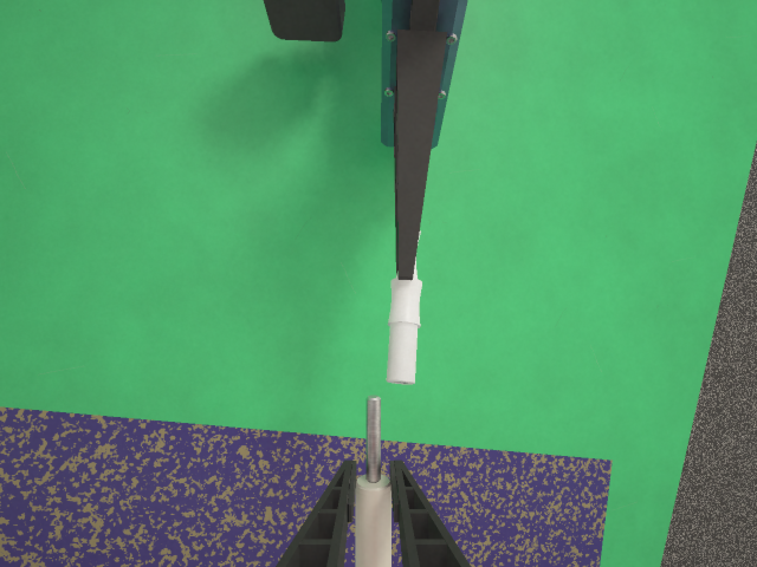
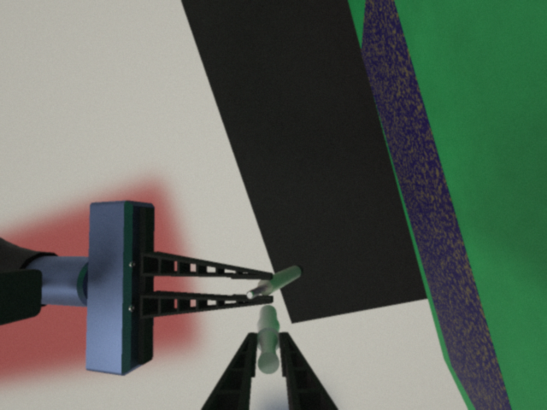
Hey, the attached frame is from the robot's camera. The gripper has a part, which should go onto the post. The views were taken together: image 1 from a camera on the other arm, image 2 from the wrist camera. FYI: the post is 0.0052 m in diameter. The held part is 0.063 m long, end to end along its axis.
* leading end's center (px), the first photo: (400, 382)
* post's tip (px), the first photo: (373, 396)
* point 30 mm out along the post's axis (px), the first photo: (373, 310)
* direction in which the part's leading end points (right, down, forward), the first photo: [-0.08, 0.95, -0.32]
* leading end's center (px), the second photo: (268, 313)
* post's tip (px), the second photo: (249, 295)
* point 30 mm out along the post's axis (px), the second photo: (229, 305)
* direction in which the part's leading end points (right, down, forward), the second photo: [-0.01, 0.00, 1.00]
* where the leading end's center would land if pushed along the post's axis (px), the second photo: (269, 312)
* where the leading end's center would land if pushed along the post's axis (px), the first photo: (400, 387)

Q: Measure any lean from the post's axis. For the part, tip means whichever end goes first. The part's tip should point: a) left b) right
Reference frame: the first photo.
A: b

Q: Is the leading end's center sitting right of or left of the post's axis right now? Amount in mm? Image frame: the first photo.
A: right, 10 mm

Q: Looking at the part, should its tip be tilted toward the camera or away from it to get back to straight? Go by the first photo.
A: away

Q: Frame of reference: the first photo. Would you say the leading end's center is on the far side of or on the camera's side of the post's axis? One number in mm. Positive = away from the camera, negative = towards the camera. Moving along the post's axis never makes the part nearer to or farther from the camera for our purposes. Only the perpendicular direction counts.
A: 13
